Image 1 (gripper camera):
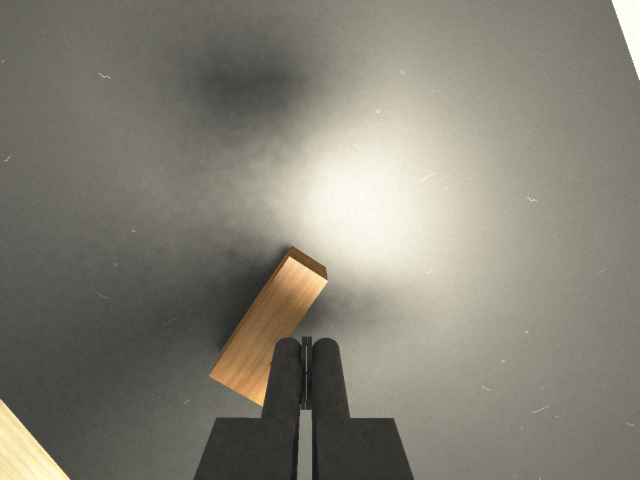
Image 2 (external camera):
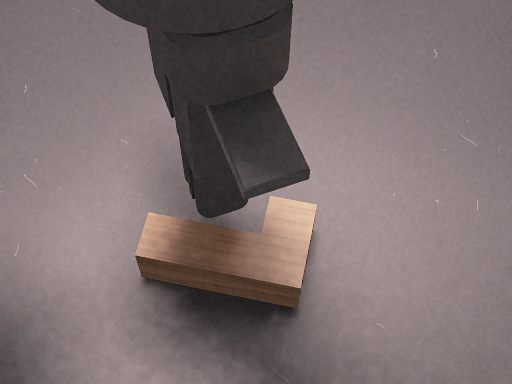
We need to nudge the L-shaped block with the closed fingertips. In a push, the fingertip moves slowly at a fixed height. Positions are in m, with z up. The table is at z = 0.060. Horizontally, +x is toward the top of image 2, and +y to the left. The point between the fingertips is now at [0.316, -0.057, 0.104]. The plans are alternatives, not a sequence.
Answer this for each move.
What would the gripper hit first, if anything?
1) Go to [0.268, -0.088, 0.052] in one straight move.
The L-shaped block
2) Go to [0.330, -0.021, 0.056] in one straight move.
The L-shaped block
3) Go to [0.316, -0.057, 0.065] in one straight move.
The L-shaped block
